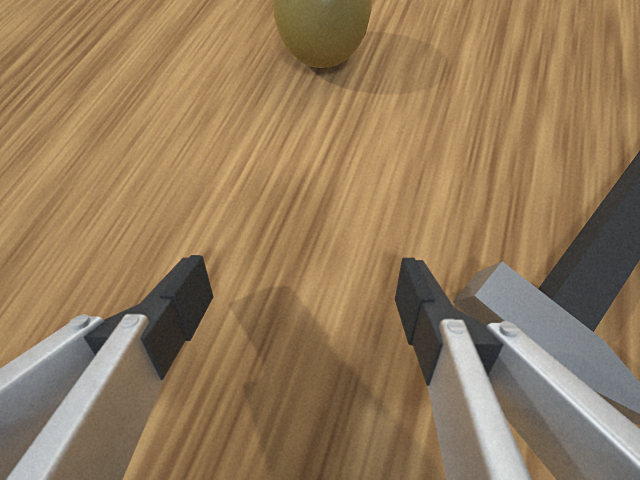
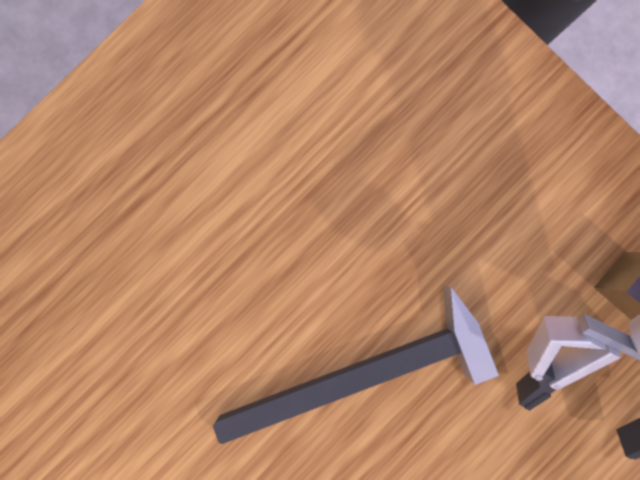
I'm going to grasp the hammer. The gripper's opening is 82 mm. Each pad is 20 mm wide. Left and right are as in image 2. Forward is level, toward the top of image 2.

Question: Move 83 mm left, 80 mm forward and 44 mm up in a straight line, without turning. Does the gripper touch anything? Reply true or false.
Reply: false
